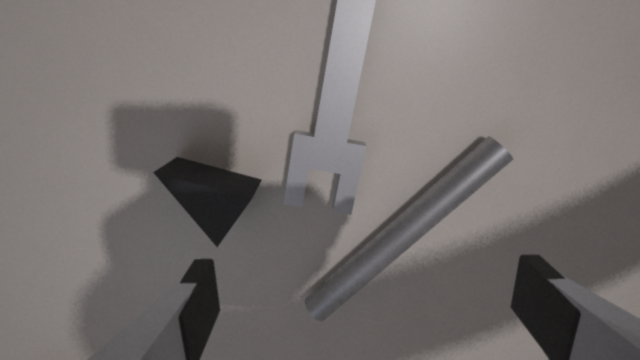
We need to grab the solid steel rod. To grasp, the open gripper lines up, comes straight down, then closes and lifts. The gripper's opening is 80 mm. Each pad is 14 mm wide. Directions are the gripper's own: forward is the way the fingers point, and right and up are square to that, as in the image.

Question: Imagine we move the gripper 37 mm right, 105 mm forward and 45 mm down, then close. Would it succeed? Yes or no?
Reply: No

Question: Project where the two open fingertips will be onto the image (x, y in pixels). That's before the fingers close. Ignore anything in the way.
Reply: (339, 242) and (475, 240)

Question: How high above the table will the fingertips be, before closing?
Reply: 23 mm
